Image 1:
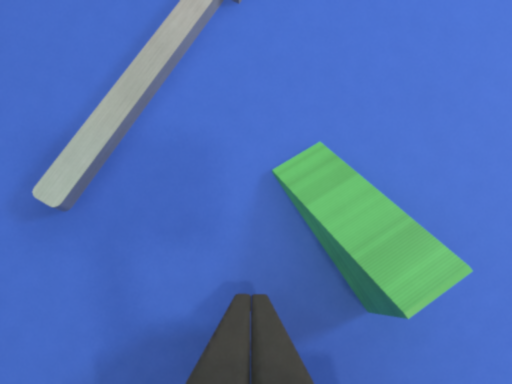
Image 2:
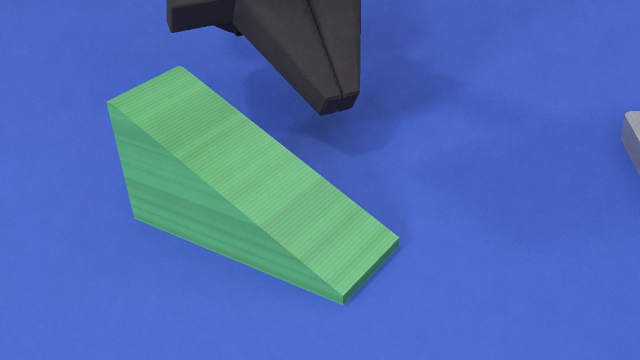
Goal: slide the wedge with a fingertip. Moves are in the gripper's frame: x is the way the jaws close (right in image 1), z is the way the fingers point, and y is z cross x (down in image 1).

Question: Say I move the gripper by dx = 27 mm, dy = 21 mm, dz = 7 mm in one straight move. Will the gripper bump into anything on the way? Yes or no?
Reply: Yes

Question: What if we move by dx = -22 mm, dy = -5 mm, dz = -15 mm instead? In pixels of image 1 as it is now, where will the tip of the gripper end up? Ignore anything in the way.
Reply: (185, 330)
